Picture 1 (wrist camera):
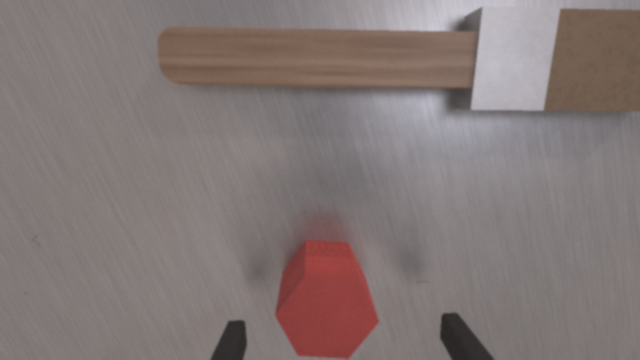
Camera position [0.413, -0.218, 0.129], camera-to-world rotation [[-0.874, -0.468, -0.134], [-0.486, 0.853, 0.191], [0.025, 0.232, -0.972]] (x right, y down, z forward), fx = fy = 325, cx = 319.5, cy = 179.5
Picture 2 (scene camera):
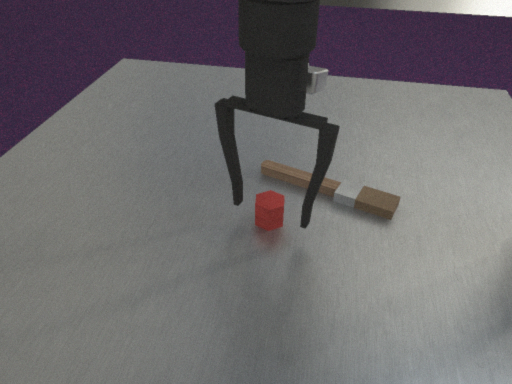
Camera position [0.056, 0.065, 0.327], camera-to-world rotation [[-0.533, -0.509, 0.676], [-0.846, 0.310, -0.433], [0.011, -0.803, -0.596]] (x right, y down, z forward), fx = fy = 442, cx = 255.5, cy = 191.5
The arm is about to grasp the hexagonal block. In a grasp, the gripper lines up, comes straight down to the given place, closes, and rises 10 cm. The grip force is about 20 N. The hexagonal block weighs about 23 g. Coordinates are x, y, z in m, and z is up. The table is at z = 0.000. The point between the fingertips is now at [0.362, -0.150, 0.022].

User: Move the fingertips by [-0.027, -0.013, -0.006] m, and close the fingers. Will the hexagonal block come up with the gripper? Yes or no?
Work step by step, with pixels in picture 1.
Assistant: Open fingertips: [324, 326] and [507, 320]
Their height above the table: 0.016 m
Way in: a finger hits the hexagonal block at [310, 338].
Answer: No
